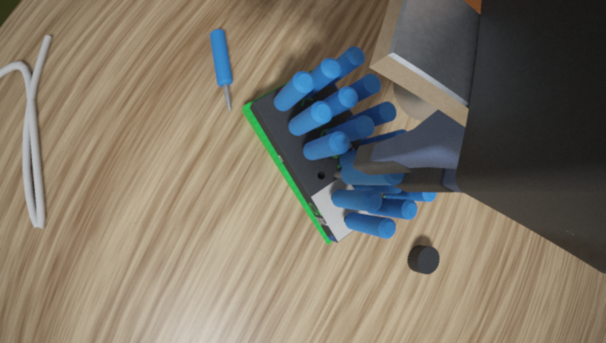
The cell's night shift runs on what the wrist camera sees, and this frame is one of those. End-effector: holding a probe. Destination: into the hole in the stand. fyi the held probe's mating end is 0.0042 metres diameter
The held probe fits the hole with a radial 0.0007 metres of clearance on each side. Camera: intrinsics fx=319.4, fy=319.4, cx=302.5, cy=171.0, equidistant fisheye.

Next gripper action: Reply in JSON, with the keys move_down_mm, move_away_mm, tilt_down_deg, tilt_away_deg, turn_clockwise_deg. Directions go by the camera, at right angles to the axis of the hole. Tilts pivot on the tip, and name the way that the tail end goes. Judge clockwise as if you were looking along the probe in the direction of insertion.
{"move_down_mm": -0.4, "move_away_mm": -0.5, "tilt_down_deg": 0, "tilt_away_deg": 0, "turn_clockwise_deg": 0}

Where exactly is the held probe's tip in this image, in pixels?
(333,175)

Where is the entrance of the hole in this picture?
(321,175)

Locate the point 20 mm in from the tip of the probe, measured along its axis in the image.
(348,174)

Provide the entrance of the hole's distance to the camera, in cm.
20.8 cm

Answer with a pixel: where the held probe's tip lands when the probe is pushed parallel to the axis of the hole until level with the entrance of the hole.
(322,175)

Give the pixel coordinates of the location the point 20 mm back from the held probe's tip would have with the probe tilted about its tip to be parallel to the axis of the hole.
(348,173)
